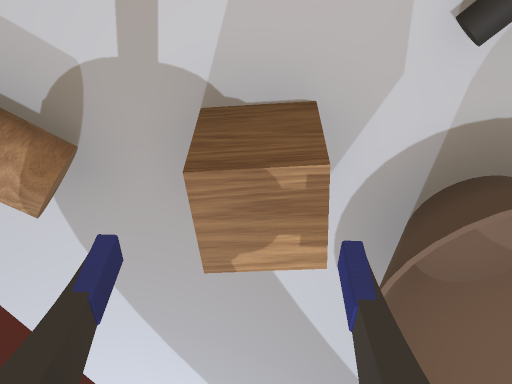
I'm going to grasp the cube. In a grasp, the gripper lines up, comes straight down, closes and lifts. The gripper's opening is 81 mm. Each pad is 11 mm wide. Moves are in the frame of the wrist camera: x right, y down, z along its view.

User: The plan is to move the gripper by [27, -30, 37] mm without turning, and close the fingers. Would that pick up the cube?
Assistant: No

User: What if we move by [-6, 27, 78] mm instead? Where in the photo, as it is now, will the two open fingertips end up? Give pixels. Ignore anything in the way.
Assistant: [154, 278] and [300, 282]

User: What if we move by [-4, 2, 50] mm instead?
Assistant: [144, 238] and [310, 242]
